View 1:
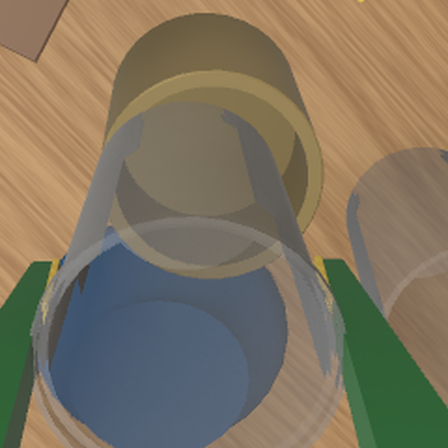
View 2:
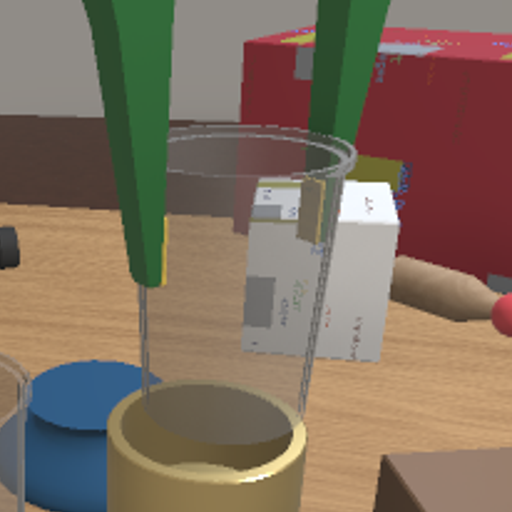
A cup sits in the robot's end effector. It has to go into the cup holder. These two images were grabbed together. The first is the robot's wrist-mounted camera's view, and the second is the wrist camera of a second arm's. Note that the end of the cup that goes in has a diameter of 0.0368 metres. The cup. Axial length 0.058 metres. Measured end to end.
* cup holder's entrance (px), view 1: [211, 178]
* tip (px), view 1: [186, 188]
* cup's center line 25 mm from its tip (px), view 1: [187, 249]
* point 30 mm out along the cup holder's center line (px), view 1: [217, 249]
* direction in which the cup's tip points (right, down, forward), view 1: [0.00, -0.26, 0.96]
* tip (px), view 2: [222, 402]
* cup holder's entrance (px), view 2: [205, 425]
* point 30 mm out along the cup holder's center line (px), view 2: [211, 305]
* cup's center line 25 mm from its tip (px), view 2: [228, 302]
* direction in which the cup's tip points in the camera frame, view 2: [0.03, 0.90, 0.44]
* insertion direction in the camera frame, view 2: [0.03, 0.89, 0.45]
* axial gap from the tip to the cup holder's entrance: 0.42 cm
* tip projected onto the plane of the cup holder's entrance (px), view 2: [221, 418]
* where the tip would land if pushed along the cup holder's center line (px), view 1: [186, 180]
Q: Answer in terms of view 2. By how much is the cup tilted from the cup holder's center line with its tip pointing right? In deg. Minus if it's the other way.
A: 0
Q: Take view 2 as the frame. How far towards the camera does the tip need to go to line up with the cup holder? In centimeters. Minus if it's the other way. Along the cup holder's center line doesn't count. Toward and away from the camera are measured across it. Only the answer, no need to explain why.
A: 0.36
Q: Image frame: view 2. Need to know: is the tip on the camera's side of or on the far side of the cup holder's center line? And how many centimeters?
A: far side, 0.36 cm
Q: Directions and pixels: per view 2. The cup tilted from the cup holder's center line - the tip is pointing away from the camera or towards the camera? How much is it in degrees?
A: towards, 1°
